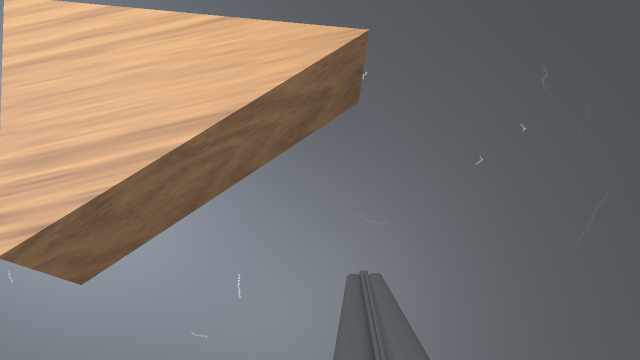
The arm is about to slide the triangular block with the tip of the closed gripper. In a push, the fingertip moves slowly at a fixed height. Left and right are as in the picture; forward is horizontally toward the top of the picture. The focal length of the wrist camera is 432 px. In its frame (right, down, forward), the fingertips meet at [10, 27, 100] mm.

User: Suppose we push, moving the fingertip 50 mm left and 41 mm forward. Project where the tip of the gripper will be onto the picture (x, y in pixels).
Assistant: [170, 141]

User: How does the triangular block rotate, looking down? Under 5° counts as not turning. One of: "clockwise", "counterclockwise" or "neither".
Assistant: neither

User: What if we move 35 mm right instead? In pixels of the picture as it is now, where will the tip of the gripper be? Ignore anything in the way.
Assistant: [513, 295]

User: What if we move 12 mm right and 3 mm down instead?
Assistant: [414, 297]

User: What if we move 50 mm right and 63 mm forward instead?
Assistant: [527, 72]

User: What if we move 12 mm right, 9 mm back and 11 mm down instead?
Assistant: [410, 338]
